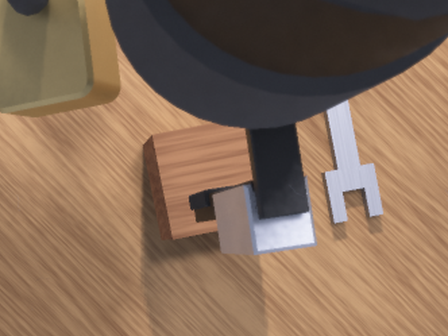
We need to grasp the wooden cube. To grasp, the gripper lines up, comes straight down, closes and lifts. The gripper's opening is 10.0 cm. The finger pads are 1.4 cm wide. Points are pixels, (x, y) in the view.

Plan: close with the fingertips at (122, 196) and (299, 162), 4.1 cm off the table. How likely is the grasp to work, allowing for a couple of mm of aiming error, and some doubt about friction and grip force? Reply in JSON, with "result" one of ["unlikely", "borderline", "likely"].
{"result": "likely"}
